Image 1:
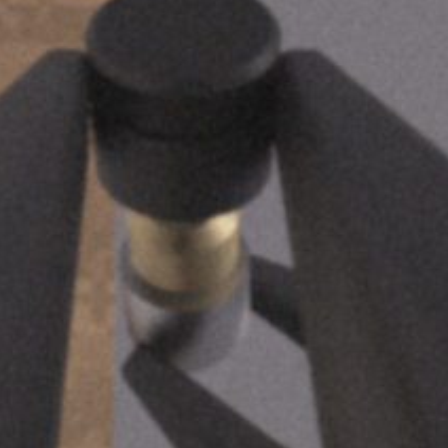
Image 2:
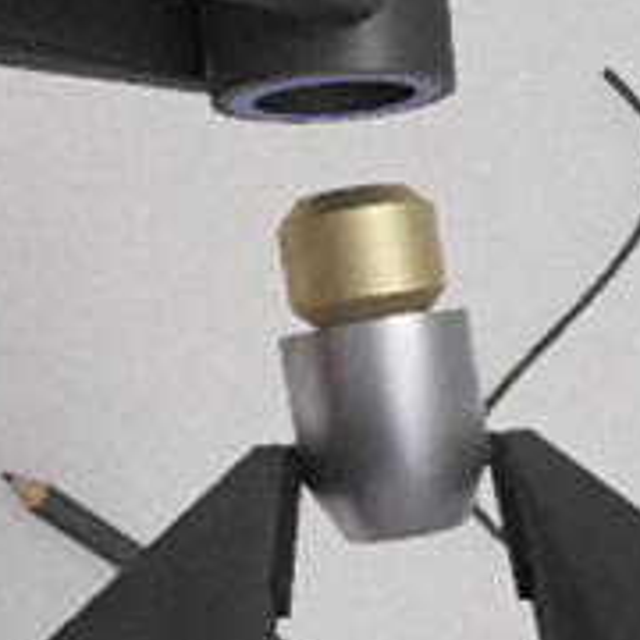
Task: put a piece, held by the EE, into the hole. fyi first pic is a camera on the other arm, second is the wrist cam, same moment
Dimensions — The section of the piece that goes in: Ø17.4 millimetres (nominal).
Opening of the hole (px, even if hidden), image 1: (183, 157)
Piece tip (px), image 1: (181, 200)
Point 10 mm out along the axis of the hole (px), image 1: (183, 205)
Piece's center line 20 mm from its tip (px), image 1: (185, 280)
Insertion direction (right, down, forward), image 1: [-0.01, -0.76, -0.65]
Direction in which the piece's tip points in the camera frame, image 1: [-0.05, -0.72, -0.69]
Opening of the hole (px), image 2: (335, 98)
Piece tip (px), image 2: (351, 193)
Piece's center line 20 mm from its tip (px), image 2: (382, 377)
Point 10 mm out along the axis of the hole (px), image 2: (345, 194)
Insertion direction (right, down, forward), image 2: [-0.09, -0.99, -0.10]
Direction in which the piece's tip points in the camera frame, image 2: [-0.16, -0.98, -0.10]
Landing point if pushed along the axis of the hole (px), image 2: (342, 100)
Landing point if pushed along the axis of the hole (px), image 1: (180, 152)
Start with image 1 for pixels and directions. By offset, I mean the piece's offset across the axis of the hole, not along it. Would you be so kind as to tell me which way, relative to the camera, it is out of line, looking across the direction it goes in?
Away from the camera
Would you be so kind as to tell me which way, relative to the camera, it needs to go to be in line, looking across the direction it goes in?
Toward the camera
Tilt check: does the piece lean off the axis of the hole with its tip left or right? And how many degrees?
1.8° left
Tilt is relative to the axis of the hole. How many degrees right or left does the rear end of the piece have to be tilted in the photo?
1.8° left.
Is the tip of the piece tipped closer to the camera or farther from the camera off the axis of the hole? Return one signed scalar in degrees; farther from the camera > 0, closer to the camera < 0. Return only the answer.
-3.2
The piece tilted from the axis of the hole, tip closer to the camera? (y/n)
Yes
